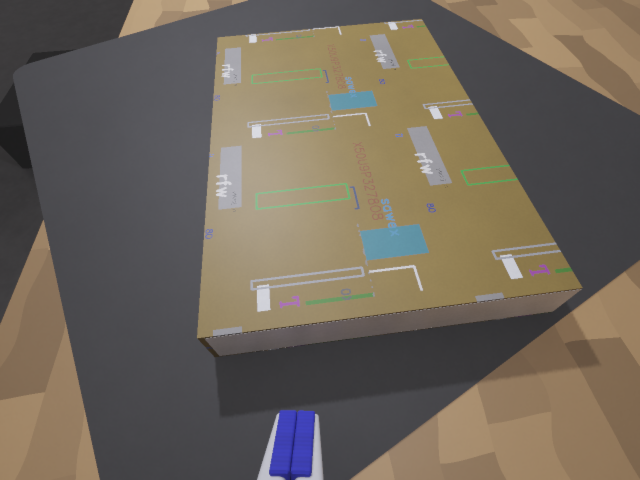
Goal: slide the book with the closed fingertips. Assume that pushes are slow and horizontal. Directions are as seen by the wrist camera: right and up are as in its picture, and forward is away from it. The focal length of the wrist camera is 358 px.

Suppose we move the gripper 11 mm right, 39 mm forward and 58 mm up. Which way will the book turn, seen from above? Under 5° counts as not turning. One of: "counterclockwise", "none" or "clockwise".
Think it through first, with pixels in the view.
The push goes from (298, 427) to (331, 234).
In the view, it goes mostly up.
The center of mass is at (345, 143). Projected to the push's height, it's at (346, 135).
The push's line passes through the center of mass.
Pushing up, through the center of mass, slides it with almost no turn.
Answer: none
